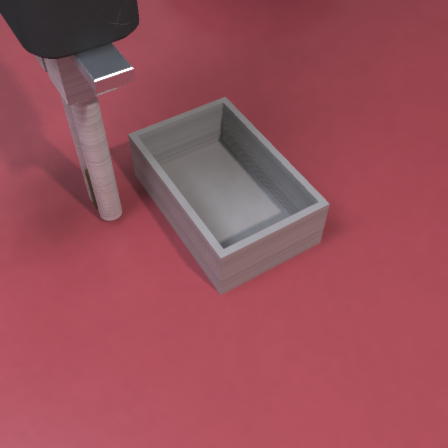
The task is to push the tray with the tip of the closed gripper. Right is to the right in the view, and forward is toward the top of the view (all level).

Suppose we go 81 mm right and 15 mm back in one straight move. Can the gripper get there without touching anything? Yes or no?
No
